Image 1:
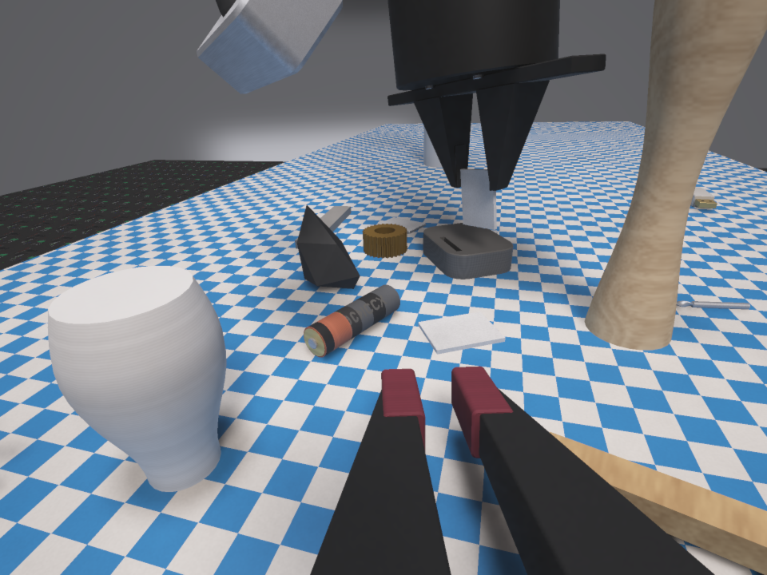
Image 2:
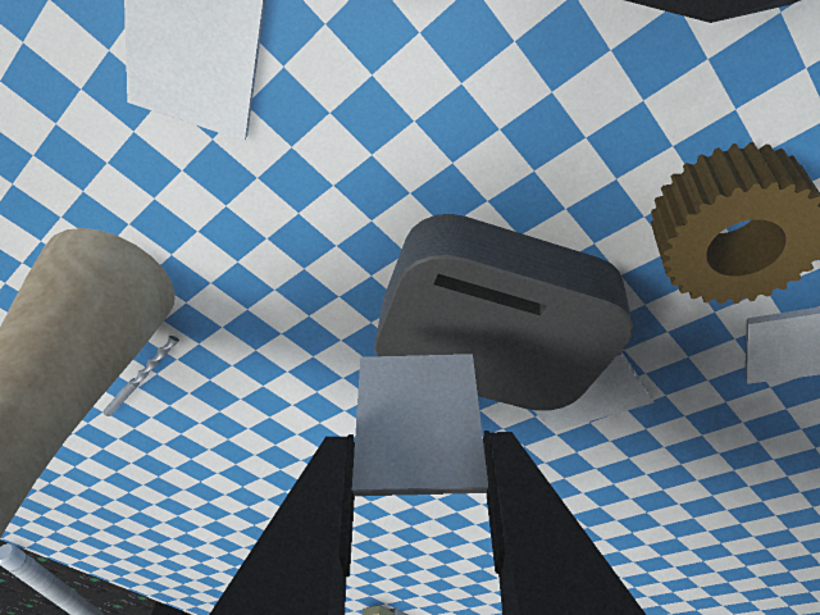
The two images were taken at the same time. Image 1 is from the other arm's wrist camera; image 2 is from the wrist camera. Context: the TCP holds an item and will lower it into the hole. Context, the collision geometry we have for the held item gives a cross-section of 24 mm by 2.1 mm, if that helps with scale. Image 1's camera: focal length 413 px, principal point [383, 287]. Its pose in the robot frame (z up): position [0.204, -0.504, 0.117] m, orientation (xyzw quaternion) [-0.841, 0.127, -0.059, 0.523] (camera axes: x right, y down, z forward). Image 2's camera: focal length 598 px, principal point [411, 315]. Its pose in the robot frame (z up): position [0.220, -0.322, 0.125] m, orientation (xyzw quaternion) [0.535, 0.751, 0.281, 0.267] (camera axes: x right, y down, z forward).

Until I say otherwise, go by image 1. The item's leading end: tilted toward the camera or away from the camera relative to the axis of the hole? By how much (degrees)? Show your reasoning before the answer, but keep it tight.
If it were straight, the item would be seen about 72° from end-on
It's seen about 75° from end-on
Its back end leans 75 - 72 = 3° away from the camera, so its leading end points toward the camera
Answer: Toward, 3 deg
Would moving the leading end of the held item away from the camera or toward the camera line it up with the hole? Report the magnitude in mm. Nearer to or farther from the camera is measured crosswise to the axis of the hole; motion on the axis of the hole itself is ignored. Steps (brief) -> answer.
Image 1: leading end at [479, 226], hole at [450, 243]
Image 2: leading end at [416, 358], hole at [490, 295]
Let g be the gap along the axis, d the offset away from image 1's camera, and s the offset to the right in image 1
s ≈ 16.1 mm
In image 1 it looks 10.0 mm out along the axis: 0.94 g + 0.35 d - 0.01 s = 10.0
In image 2 it looks -15.6 mm across the axis (right is positive): 0.66 d - 0.75 s = -15.6
Solving: g = 12.8 mm, d = -5.3 mm
Answer: Away, 5.3 mm
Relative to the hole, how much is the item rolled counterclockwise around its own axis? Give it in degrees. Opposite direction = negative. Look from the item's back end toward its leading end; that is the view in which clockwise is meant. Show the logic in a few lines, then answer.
Across its leading end, its midline runs from [464, 224] to [495, 229]
Matched to the hole, that would run from [469, 222] to [489, 231]
So it's rolled about 18° counterclockwise
Answer: +18
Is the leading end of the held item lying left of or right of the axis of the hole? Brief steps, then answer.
Leading end at [479, 226], hole at [450, 243]
Gap along the axis ≈ 12.9 mm
Pushed straight in, it lands at [477, 247]
Its miss has a component of 27.7 px right
Scale that way ≈ 1.71 px/mm
Offset = 27.7 / 1.71 = 16.2 mm
Answer: Right
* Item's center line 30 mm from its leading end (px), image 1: [477, 173]
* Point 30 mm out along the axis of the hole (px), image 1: [452, 194]
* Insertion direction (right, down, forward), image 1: [0.03, 0.89, 0.45]
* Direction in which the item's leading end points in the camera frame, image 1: [0.12, 0.92, 0.37]
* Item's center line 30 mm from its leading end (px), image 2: [419, 482]
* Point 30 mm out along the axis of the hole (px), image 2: [489, 406]
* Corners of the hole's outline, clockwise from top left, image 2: [438, 273], [547, 305], [540, 315], [433, 284]
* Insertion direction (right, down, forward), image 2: [0.10, -0.71, 0.70]
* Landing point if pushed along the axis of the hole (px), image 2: [421, 315]
